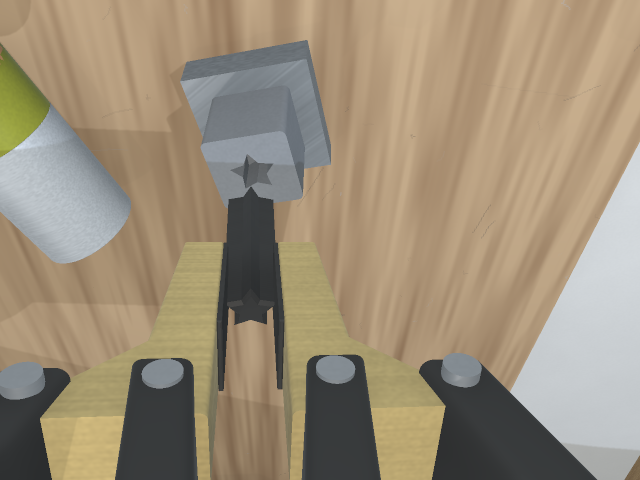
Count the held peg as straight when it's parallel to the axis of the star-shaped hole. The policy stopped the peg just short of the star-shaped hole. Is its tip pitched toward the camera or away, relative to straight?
Its tip is pitched away from the camera.
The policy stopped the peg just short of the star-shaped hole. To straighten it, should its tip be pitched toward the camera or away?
Its tip should be pitched toward the camera.
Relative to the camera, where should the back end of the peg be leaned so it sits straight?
Away from the camera
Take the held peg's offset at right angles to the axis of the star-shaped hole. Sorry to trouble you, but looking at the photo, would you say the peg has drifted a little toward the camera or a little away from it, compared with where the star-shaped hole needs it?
away
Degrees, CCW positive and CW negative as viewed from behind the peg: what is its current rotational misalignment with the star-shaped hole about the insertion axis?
-16°
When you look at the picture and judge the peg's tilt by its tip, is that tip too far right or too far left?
The tip is too far left.
